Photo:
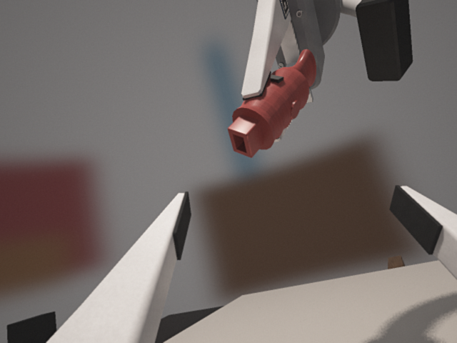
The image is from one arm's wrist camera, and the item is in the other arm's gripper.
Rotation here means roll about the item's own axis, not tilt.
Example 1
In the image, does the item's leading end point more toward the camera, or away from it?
Toward
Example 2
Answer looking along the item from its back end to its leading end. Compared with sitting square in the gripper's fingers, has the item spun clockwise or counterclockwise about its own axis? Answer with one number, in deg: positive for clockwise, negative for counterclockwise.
-14
